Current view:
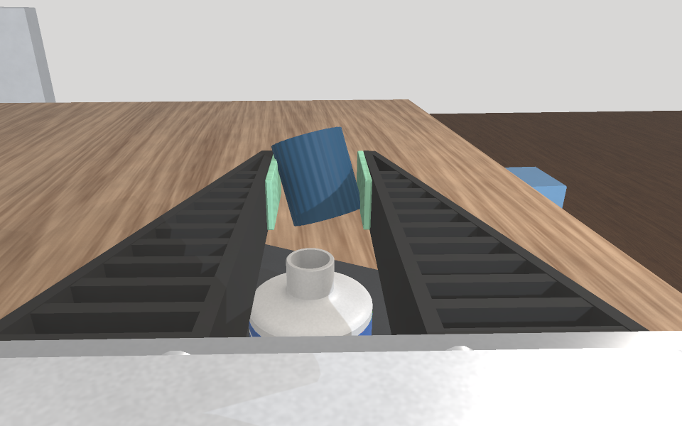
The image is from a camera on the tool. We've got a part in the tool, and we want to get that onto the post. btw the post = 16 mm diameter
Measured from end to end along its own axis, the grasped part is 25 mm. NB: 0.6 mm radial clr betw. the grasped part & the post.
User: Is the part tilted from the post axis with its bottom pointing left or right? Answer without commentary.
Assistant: Right

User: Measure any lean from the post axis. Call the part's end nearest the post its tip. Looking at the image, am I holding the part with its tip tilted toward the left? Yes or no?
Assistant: No

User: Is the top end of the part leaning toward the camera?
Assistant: No

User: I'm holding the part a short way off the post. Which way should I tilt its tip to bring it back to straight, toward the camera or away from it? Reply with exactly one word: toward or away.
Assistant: away

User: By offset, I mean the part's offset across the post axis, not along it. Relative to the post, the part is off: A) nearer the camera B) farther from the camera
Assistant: A

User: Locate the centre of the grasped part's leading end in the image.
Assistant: (328, 216)

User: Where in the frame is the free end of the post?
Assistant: (310, 258)

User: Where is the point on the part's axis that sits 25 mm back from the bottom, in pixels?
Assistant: (306, 138)

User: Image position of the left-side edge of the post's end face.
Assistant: (286, 258)

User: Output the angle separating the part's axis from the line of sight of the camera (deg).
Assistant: 85°

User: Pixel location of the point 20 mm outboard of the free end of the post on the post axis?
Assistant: (309, 202)

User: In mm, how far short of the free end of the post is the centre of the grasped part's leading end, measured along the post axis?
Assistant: 16.4 mm

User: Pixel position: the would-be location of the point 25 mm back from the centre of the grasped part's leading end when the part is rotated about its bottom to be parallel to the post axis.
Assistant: (328, 138)

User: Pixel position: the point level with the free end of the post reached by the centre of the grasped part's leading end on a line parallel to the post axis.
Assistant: (328, 261)
